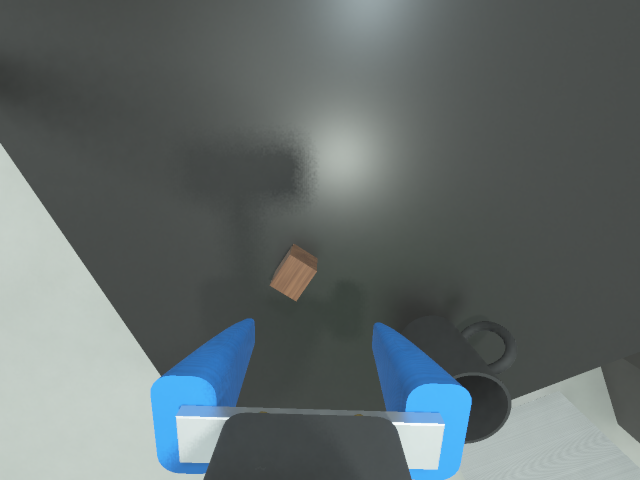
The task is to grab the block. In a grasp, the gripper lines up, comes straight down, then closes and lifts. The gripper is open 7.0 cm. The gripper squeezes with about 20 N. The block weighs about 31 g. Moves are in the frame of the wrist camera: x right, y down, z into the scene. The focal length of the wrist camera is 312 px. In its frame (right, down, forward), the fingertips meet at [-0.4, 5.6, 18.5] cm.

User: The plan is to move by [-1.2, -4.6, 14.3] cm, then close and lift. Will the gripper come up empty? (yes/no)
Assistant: yes
